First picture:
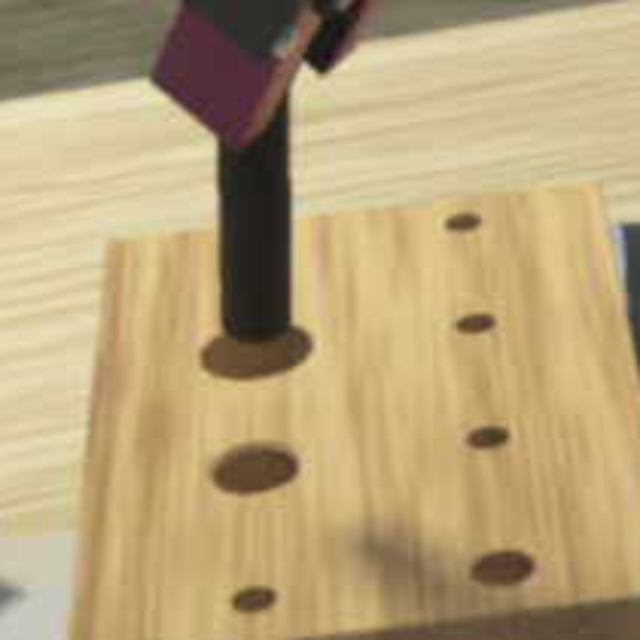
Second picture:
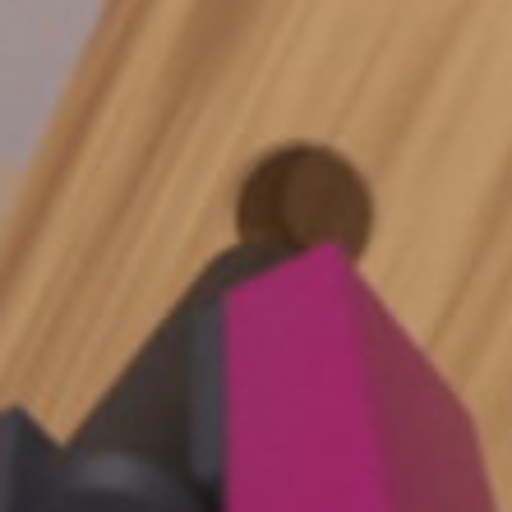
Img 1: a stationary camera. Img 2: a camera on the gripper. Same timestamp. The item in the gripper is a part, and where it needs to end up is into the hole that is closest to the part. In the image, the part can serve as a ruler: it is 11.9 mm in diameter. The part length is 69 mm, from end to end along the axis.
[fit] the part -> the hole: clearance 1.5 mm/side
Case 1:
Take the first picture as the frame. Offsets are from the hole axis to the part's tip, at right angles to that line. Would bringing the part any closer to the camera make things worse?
Yes
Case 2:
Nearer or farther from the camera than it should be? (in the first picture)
nearer
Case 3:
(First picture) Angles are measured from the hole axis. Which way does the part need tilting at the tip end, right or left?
Right
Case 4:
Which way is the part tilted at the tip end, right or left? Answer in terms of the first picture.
Left
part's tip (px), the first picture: (256, 331)
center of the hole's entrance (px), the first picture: (255, 467)
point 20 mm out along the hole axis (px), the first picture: (237, 366)
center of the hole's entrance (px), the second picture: (300, 219)
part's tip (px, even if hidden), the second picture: (258, 303)
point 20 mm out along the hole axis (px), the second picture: (255, 238)
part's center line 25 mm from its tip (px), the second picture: (219, 369)
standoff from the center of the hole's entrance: 28.0 mm
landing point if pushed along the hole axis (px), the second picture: (321, 266)
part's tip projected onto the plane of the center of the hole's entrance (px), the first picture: (280, 474)
